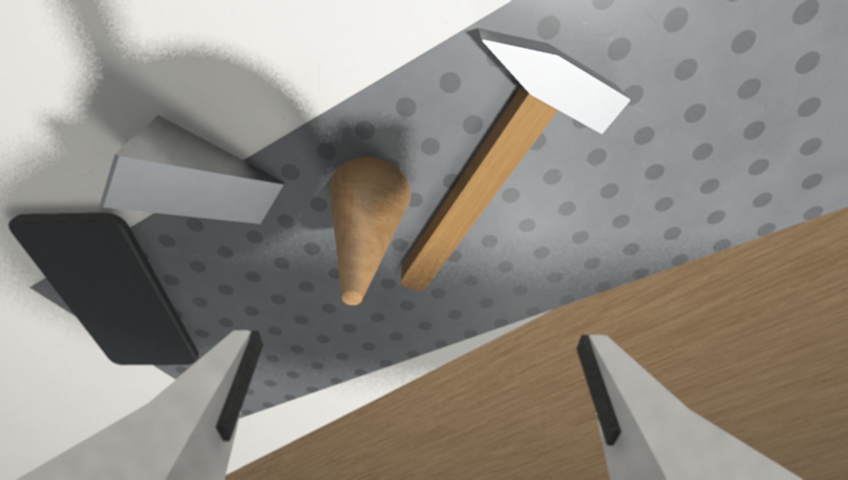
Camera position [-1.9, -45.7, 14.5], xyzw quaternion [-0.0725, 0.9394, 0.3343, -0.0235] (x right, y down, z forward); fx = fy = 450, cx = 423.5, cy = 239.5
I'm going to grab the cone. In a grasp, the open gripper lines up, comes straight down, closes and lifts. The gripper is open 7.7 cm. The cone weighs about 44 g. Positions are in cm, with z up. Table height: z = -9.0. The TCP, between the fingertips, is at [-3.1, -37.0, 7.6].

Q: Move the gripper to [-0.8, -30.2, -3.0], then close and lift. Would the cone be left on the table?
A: No
